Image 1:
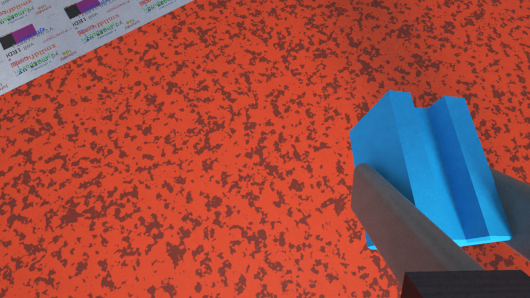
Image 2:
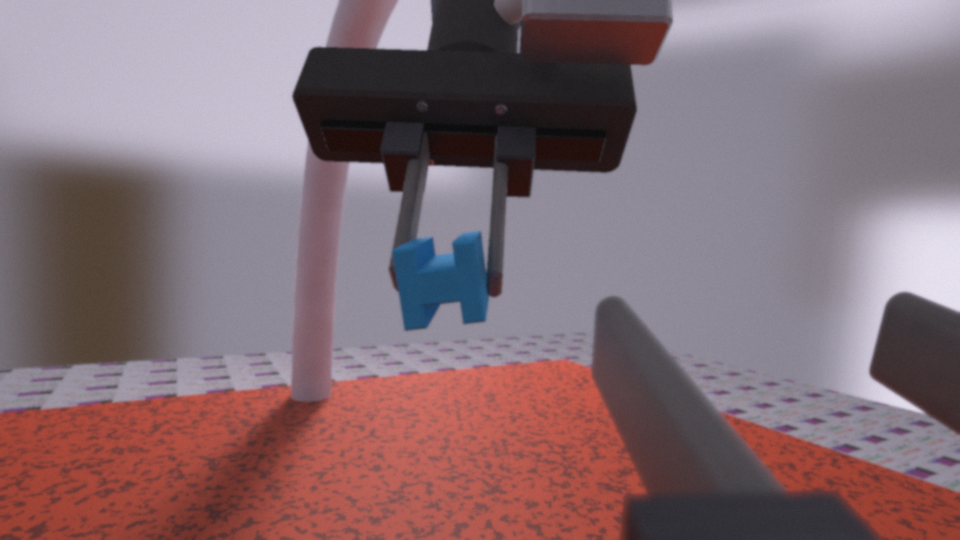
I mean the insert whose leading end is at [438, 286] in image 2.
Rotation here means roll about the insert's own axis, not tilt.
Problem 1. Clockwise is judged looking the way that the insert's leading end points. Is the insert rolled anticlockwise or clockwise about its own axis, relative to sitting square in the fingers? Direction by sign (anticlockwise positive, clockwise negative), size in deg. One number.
-10
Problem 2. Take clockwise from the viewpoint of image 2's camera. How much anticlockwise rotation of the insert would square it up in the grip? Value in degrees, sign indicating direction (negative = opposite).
-10
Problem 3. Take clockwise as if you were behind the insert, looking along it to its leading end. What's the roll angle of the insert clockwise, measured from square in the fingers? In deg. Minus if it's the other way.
10
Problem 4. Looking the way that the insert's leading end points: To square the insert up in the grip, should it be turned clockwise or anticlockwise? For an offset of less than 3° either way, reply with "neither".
anticlockwise
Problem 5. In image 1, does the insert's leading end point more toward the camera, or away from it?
away
